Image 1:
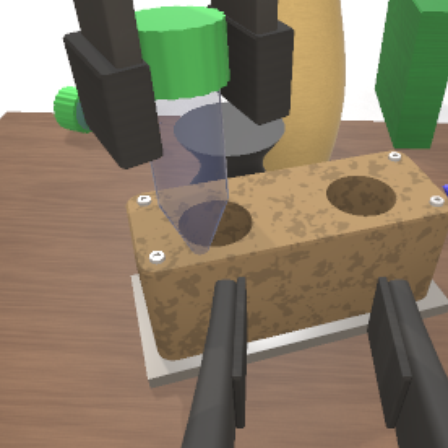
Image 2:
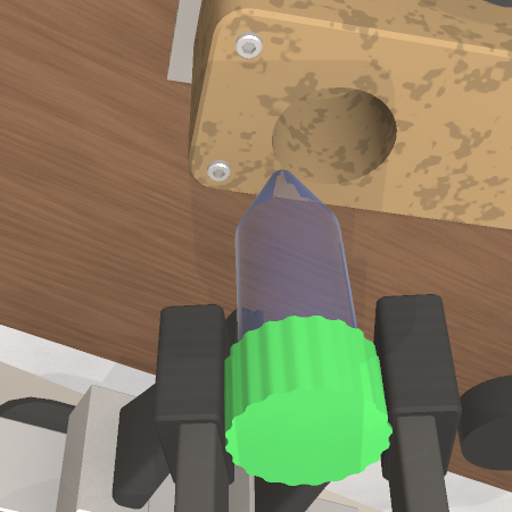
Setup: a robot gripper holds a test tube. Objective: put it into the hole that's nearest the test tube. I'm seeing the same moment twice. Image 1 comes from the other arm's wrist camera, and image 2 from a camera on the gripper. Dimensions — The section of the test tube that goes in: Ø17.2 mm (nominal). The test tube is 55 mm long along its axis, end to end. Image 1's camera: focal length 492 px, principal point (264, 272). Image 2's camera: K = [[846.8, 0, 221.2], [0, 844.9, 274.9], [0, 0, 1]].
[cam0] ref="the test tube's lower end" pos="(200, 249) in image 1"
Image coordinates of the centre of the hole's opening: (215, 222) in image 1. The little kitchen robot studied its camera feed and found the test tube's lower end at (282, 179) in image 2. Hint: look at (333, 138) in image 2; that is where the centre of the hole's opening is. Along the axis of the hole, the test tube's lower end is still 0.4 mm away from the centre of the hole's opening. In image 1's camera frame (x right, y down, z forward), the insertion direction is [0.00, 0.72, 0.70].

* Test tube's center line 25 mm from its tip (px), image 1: (188, 161)
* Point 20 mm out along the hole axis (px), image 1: (210, 159)
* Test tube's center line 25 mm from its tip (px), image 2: (292, 278)
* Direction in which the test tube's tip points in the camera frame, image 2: [-0.01, -0.69, 0.72]
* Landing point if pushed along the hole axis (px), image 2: (282, 178)
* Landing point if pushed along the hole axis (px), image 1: (200, 250)

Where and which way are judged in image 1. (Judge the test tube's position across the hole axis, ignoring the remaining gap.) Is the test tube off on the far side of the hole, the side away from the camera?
No

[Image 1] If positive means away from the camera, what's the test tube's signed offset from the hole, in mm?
-11 mm

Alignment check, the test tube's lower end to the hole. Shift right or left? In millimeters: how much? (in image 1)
5 mm right

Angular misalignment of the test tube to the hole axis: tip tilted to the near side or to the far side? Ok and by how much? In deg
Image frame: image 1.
5.3 degrees to the near side

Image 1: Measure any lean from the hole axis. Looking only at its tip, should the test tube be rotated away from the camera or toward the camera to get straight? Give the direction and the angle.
Away from the camera, 5.3°

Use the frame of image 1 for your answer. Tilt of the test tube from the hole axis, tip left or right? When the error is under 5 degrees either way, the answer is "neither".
neither

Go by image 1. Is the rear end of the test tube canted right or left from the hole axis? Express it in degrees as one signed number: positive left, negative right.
0.8

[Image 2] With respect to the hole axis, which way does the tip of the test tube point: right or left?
Left

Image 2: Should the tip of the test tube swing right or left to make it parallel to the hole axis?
Right
